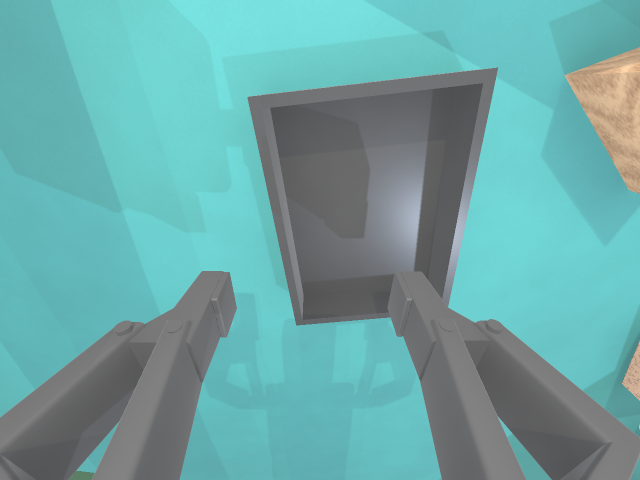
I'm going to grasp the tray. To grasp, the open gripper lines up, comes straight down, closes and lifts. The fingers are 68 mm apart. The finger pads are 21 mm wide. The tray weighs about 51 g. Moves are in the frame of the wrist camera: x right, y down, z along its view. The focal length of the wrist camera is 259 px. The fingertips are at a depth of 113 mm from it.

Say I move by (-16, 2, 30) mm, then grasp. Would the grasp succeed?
Yes.
